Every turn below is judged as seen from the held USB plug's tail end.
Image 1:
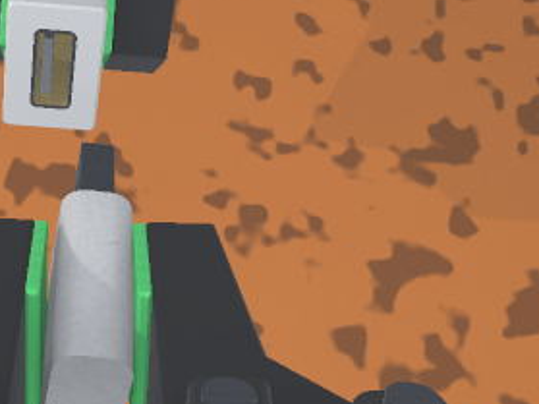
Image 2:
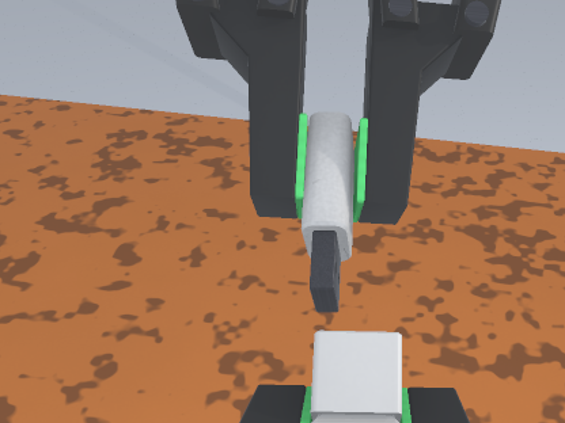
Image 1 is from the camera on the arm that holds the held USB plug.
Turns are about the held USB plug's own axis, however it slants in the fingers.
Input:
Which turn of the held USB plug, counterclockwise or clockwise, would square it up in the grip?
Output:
counterclockwise
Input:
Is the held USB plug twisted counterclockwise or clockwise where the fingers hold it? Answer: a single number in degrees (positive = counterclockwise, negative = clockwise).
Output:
-7
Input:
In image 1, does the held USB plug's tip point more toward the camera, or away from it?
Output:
away
